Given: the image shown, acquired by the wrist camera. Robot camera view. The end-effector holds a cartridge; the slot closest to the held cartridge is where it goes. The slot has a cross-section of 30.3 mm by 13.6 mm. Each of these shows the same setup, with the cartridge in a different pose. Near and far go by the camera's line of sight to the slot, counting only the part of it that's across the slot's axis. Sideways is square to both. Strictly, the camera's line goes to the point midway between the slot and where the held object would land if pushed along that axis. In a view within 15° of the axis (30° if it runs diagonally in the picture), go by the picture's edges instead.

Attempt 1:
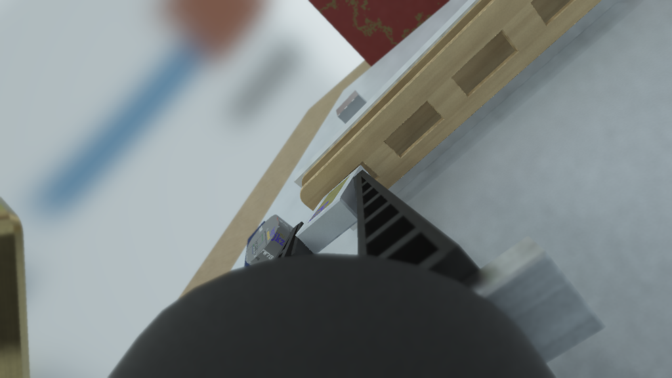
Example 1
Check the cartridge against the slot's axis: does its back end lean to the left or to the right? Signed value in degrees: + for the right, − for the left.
-15
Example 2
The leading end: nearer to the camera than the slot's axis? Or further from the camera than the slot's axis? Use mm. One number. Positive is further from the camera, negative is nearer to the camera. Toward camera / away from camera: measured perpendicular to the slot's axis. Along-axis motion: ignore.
-1.6
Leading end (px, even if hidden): (349, 189)
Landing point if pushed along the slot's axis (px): (349, 185)
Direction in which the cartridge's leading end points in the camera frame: [0.25, -0.35, 0.90]

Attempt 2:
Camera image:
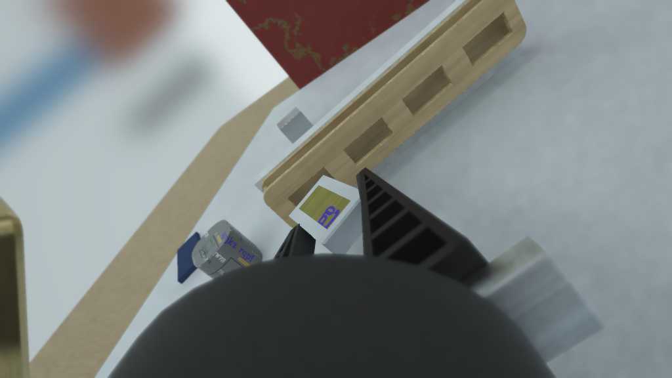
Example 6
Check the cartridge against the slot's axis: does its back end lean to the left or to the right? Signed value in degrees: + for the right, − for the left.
14
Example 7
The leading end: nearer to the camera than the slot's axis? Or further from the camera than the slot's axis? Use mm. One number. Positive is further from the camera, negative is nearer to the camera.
-4.8
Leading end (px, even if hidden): (313, 201)
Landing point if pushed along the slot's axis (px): (306, 185)
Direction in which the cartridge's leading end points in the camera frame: [-0.41, -0.19, 0.89]

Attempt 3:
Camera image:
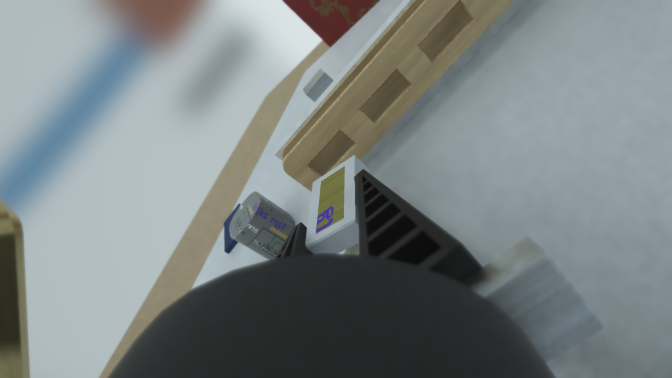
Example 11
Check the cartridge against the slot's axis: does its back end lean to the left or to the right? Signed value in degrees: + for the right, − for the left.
-13
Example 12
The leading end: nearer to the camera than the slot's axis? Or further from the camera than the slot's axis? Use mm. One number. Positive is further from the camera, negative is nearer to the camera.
1.9
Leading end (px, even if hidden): (340, 175)
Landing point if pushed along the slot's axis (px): (334, 157)
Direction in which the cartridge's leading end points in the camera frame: [0.04, -0.65, 0.76]

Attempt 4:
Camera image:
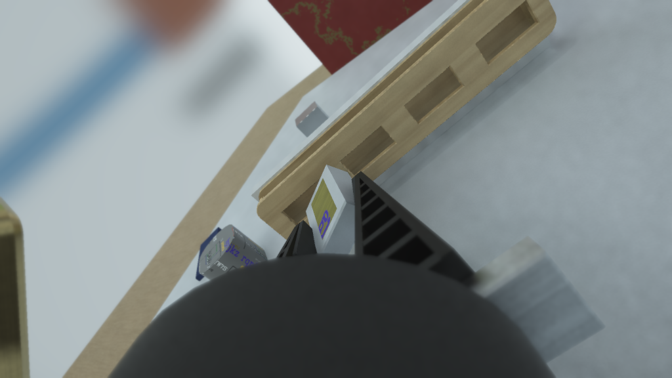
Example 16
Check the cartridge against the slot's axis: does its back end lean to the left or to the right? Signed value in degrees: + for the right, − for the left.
5
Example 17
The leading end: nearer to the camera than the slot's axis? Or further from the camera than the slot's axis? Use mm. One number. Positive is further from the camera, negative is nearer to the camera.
-10.5
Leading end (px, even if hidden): (326, 191)
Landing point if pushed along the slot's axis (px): (324, 185)
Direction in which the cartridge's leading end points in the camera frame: [-0.19, -0.38, 0.91]

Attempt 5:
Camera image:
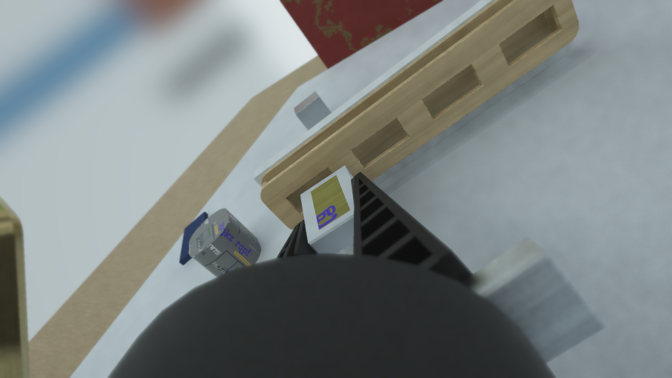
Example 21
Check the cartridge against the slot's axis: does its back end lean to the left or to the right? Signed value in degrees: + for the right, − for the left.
2
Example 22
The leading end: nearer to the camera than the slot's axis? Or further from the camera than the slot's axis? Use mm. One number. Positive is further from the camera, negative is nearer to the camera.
-3.4
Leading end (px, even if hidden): (328, 187)
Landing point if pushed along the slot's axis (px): (327, 183)
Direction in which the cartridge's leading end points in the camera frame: [-0.15, -0.44, 0.89]

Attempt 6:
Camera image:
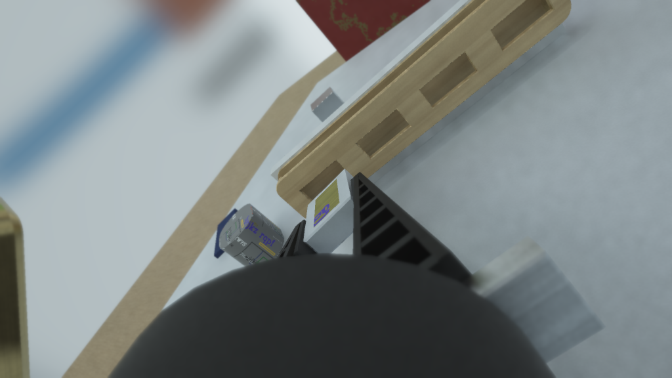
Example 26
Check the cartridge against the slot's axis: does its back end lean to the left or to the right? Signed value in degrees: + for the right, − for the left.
-2
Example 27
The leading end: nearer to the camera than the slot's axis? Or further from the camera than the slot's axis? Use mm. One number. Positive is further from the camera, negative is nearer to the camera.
-3.7
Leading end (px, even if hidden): (334, 194)
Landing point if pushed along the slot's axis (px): (331, 176)
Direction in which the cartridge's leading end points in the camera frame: [-0.02, -0.30, 0.95]

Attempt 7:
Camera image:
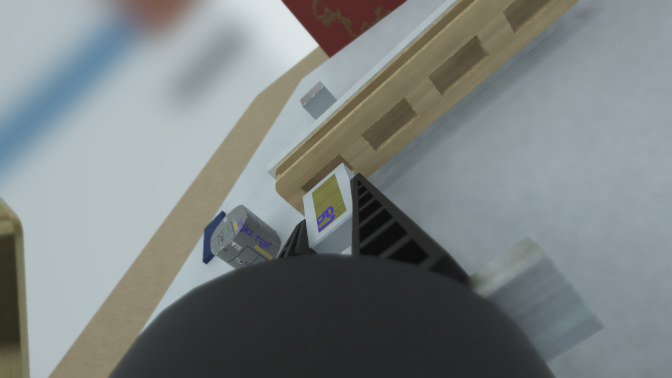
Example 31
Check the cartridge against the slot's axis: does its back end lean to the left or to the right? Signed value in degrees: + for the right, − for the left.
0
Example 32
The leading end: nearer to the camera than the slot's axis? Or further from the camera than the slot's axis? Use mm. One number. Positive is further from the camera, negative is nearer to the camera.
0.0
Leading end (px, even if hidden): (329, 186)
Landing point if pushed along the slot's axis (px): (327, 179)
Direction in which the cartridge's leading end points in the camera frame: [-0.13, -0.46, 0.88]

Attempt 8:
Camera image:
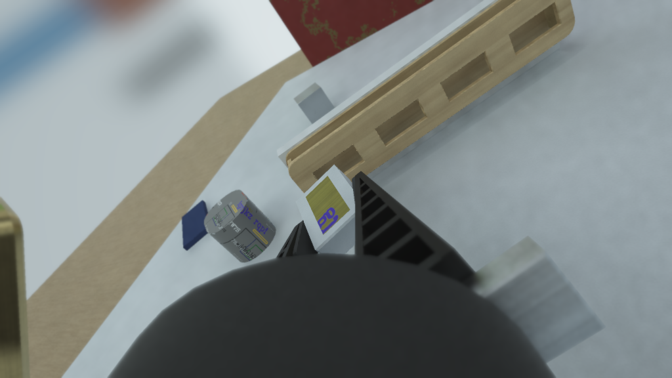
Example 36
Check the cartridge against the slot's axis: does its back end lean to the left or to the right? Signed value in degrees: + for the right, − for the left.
4
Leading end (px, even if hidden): (322, 189)
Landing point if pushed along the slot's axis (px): (315, 173)
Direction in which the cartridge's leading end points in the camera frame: [-0.27, -0.42, 0.86]
